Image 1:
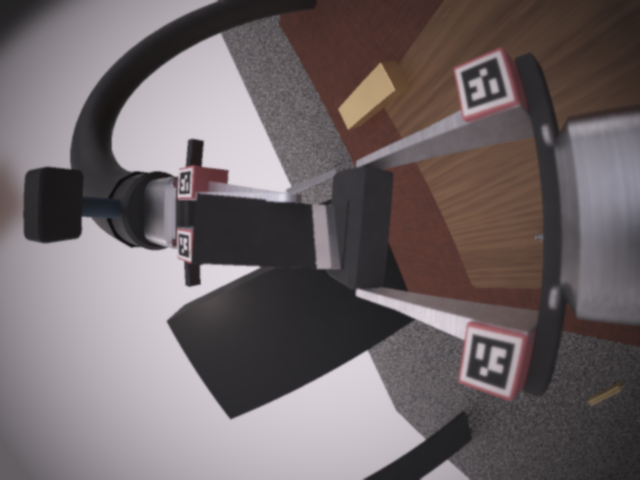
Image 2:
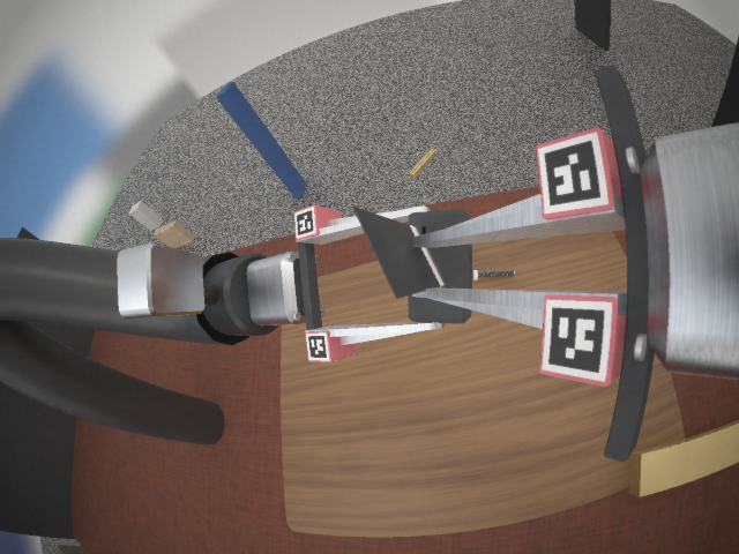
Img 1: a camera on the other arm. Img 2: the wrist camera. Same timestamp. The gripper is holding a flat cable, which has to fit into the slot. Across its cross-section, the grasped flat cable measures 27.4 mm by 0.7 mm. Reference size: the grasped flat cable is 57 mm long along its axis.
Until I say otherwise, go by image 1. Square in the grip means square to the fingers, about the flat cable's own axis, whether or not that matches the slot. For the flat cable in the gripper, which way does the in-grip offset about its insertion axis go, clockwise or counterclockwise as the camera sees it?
counterclockwise
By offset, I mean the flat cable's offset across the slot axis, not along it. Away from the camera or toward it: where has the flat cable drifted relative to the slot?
Away from it
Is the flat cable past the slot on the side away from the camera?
Yes
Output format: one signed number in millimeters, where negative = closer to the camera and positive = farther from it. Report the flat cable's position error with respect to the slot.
3.8
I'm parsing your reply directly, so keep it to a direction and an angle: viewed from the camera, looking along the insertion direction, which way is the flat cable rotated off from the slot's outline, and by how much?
counterclockwise 27°
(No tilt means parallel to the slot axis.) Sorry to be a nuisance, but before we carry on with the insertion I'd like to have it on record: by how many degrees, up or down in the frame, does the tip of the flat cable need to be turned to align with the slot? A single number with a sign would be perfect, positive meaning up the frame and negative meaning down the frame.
+2°
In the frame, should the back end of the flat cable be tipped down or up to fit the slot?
down
